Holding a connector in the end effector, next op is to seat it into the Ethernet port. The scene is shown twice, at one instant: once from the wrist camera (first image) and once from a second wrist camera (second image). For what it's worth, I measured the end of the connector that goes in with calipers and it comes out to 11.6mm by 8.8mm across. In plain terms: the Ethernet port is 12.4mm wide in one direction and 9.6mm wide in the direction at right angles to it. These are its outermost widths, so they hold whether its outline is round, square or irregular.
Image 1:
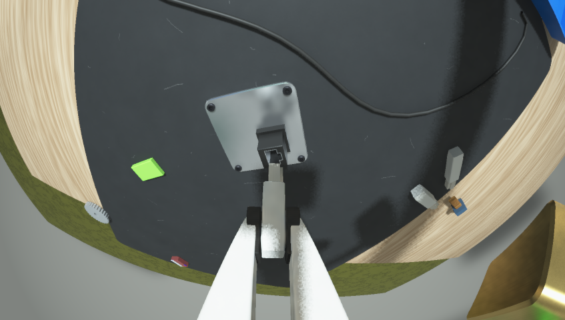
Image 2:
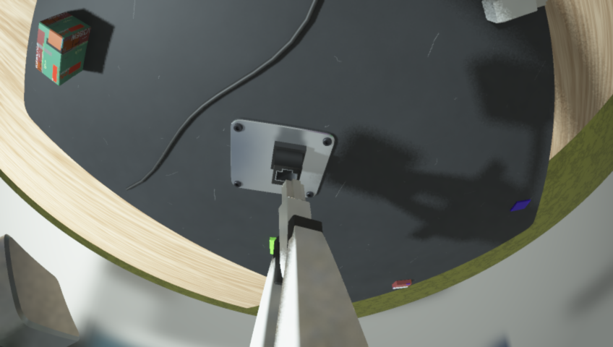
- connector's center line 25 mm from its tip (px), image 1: [273, 202]
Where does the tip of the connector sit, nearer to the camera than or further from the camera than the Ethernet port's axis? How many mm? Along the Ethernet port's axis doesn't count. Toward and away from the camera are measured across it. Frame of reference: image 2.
0 mm
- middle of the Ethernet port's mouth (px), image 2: [286, 177]
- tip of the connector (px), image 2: [292, 185]
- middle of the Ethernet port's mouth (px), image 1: [272, 157]
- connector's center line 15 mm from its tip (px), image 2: [294, 205]
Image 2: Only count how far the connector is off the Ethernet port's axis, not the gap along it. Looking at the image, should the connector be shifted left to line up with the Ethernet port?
Yes
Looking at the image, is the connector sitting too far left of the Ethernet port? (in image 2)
No
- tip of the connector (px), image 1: [274, 169]
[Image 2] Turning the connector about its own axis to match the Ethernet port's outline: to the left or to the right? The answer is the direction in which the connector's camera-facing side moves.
left
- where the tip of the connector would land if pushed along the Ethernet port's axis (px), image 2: [293, 177]
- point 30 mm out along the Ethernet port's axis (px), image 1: [270, 193]
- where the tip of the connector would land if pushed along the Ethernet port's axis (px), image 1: [274, 162]
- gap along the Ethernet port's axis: 6 mm
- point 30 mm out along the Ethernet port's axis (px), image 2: [282, 216]
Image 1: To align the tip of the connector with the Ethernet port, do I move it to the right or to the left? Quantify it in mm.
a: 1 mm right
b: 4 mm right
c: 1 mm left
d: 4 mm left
c
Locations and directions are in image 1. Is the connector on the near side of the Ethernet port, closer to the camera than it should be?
No
